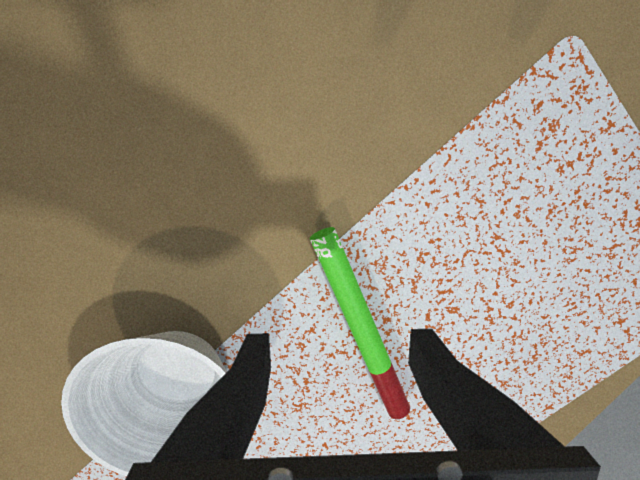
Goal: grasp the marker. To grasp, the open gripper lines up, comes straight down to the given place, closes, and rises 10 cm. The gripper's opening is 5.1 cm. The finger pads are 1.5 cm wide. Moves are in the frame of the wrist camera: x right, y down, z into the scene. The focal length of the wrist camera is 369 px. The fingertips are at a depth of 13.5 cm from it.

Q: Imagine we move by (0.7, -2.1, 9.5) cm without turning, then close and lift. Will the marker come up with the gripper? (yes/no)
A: yes

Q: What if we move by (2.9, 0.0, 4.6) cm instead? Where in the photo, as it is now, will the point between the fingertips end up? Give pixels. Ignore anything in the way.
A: (394, 321)
